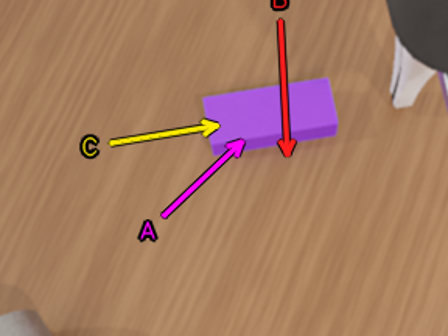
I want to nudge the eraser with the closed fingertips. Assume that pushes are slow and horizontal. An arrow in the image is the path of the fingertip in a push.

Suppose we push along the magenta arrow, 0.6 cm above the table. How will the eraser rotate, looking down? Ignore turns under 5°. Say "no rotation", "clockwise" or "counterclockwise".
clockwise
